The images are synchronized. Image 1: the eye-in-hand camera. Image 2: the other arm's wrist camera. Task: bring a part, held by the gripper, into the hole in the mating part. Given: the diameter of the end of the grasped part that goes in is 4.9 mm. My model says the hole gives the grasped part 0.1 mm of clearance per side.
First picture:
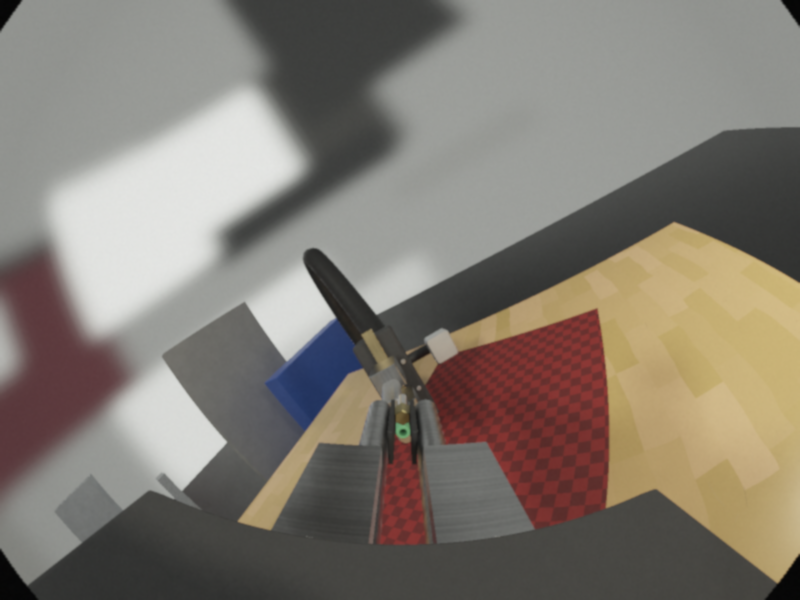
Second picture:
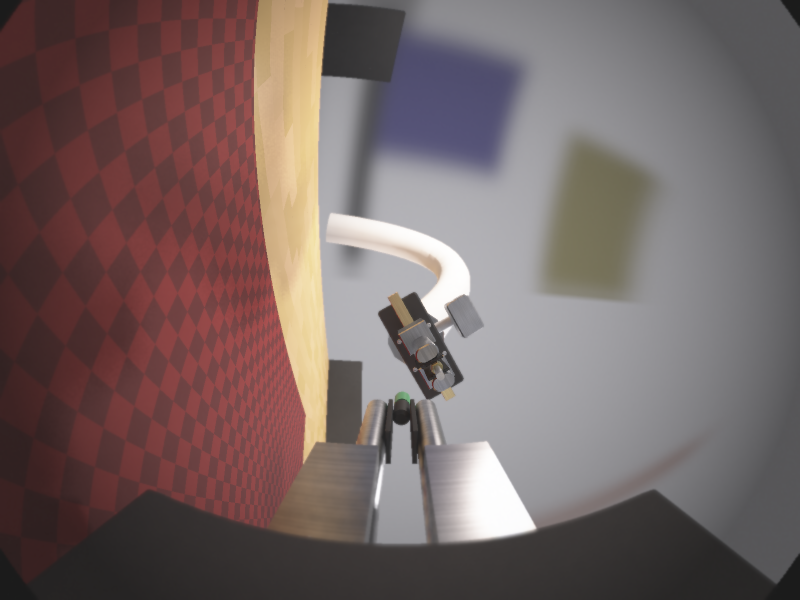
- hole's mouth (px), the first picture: [403, 432]
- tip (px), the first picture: [402, 397]
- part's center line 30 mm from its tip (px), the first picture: [402, 416]
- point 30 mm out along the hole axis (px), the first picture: [405, 453]
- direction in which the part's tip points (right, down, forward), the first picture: [0.00, 0.04, 1.00]
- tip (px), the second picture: [440, 376]
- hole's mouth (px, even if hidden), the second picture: [402, 398]
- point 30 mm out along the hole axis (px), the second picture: [403, 383]
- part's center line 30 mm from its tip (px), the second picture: [435, 365]
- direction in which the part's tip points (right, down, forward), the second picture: [-0.02, -0.04, -1.00]
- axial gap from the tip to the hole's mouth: 5.5 mm
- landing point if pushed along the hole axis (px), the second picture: [441, 379]
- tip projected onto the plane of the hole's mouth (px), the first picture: [402, 395]

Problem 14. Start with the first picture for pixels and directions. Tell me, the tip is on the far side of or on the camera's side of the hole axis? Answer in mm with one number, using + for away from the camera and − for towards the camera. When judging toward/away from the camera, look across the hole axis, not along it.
-25.6

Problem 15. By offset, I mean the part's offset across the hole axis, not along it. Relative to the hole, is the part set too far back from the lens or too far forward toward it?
Too far forward toward the lens, 25.6 mm.
